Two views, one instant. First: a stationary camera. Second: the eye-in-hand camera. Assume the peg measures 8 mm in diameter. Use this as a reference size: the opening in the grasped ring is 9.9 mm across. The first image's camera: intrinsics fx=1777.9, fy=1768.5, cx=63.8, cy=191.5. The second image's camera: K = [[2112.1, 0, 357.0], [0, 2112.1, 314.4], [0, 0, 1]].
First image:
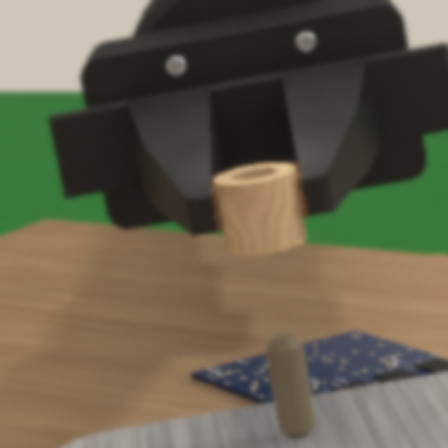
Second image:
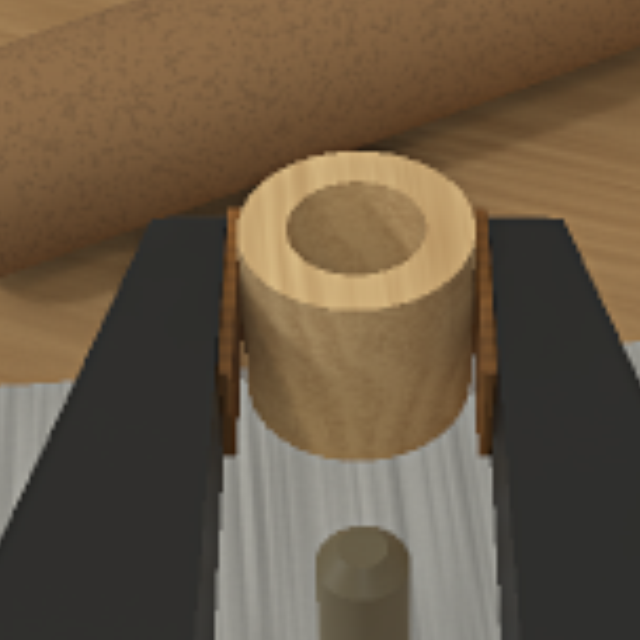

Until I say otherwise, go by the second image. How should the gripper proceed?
It's lined up and straight, so slide it straight on.
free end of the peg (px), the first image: (282, 337)
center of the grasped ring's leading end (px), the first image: (266, 244)
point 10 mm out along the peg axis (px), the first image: (274, 292)
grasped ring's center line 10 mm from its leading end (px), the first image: (258, 199)
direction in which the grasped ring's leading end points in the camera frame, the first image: [0.19, 0.96, 0.20]
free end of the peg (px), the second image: (362, 547)
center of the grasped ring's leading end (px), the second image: (359, 381)
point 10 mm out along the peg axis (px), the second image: (361, 467)
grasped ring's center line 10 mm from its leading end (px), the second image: (357, 284)
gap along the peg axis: 20.5 mm
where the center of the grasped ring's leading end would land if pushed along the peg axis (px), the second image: (362, 554)
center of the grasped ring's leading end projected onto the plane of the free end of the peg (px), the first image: (282, 336)
